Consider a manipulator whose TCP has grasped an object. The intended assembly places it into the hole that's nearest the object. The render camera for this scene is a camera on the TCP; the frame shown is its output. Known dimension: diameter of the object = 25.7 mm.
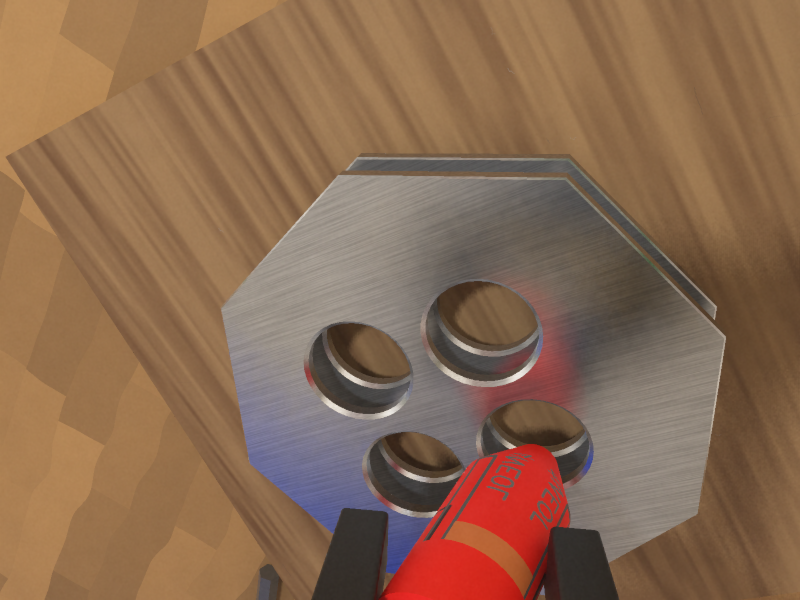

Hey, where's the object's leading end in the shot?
(536, 462)

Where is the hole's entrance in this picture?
(533, 448)

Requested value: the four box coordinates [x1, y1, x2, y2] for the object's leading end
[516, 444, 557, 479]

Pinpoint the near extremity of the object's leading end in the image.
(538, 445)

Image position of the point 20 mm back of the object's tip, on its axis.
(506, 516)

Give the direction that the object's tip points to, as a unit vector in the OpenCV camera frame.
[0.47, -0.42, 0.77]

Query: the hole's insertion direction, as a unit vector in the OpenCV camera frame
[0.23, -0.44, 0.87]

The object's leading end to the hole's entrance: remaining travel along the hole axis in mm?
3 mm

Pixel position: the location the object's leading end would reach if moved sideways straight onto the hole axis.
(532, 455)

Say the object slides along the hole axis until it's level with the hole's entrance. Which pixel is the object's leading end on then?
(537, 455)

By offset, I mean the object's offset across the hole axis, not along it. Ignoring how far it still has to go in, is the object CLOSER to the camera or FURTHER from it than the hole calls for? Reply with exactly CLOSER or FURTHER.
FURTHER

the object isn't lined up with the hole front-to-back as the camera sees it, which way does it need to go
forward, toward the camera

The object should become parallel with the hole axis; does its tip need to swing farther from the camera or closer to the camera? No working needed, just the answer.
farther

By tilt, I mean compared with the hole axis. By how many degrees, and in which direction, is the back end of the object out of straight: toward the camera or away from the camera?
2°, away from the camera

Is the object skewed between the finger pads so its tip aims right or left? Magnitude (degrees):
23 degrees right

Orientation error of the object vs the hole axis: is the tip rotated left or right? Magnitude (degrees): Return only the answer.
15 degrees right

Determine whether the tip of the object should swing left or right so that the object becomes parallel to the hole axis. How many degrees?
15 degrees left

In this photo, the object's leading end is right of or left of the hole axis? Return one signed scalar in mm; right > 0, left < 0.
+1

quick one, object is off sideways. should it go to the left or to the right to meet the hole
to the left

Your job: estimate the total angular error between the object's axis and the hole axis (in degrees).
15
